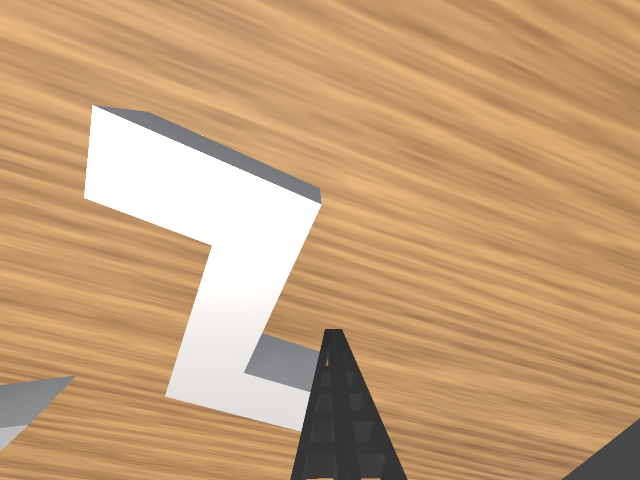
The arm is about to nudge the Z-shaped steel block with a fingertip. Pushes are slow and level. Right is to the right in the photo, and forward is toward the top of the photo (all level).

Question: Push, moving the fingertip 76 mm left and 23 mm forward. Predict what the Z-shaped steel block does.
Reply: It slides, and turns clockwise by about 30° (seen from above).
